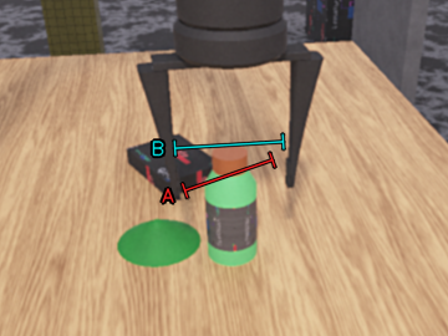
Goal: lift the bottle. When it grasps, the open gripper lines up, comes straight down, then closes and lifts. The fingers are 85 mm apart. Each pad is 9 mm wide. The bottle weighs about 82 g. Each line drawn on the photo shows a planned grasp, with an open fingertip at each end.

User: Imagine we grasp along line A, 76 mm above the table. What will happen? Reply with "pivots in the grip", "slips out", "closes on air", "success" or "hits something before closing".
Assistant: success
